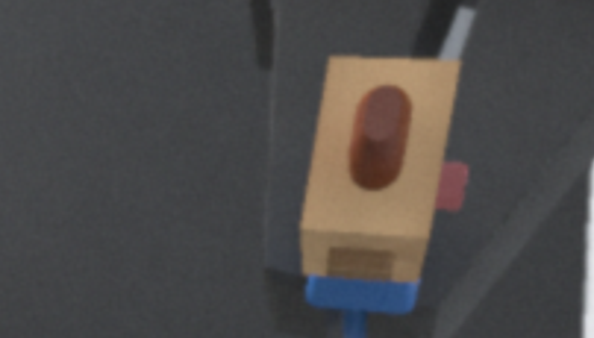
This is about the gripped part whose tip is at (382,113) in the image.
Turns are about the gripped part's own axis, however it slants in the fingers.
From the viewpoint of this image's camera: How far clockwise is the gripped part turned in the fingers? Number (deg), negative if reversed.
-10
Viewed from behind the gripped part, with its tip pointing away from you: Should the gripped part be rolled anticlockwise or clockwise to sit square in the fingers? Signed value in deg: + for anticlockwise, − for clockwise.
10
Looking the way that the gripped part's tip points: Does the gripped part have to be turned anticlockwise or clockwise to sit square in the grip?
anticlockwise
